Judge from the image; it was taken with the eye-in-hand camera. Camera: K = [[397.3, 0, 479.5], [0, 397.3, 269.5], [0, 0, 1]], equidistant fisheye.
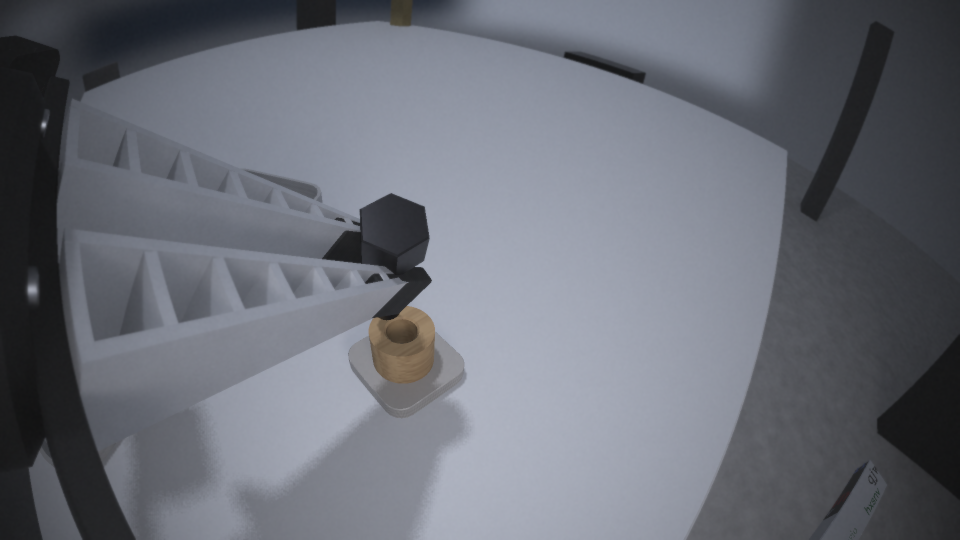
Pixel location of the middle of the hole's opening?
(401, 329)
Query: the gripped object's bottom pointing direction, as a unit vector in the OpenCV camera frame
[-0.24, 0.46, 0.85]
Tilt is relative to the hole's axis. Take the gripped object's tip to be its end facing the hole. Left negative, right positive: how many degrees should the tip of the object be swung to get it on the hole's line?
4°
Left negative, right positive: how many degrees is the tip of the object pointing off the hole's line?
-4°
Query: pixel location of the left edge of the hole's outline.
(385, 330)
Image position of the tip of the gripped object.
(386, 307)
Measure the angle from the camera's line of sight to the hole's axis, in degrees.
40°
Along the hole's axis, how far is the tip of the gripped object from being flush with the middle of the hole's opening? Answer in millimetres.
8.3 mm
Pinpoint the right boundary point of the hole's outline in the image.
(417, 328)
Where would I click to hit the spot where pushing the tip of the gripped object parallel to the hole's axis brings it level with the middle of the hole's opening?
(387, 320)
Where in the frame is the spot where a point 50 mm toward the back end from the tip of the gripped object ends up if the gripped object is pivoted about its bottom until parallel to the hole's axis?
(380, 205)
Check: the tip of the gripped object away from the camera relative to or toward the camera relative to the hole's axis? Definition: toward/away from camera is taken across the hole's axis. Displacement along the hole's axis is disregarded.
away
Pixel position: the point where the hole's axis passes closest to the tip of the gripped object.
(401, 316)
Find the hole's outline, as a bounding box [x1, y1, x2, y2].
[385, 317, 417, 342]
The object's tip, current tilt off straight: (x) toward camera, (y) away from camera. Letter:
y
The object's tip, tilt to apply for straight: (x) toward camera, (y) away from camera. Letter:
x
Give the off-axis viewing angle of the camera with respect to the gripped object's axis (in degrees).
22°
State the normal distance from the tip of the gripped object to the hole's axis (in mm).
8.2 mm
